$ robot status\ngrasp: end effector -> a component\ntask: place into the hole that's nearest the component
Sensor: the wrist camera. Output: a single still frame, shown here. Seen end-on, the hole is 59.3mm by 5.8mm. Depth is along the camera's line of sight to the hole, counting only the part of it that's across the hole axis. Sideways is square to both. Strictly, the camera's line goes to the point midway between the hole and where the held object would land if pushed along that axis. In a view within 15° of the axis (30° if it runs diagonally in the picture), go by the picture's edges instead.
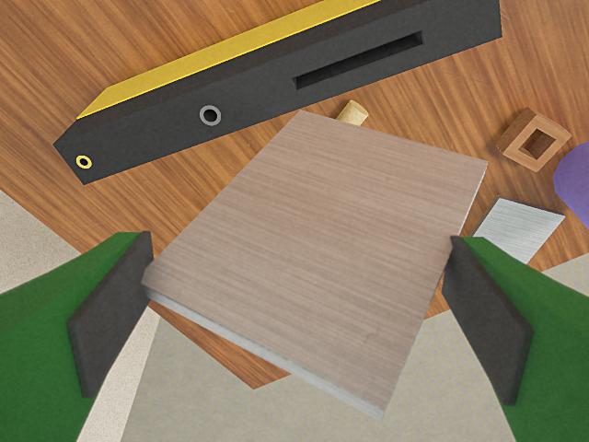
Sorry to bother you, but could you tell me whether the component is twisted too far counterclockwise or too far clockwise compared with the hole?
Clockwise

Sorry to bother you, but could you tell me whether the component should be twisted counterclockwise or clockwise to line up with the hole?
Counterclockwise

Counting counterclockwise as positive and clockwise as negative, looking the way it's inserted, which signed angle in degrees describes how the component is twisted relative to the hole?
-21°

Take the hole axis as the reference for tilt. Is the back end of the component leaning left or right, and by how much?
Left, 32°

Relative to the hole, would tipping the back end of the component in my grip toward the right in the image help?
Yes
